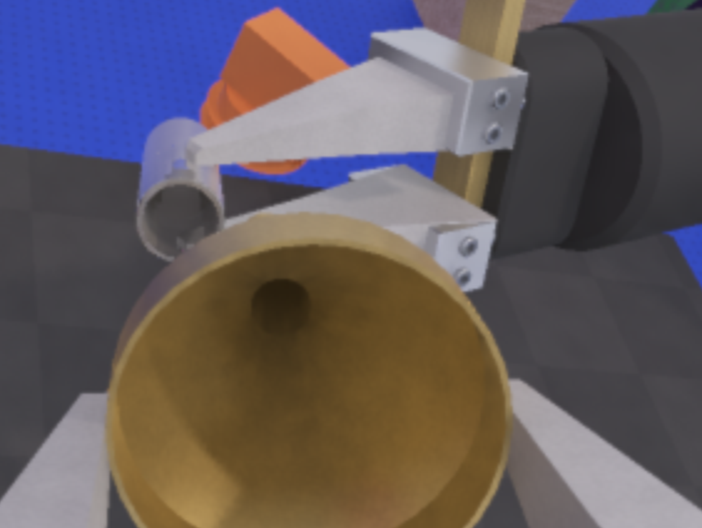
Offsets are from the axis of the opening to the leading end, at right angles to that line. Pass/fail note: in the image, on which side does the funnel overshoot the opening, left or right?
Right
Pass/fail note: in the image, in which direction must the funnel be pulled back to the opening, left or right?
Left
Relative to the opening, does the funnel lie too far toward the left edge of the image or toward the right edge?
It lies too far toward the right edge.
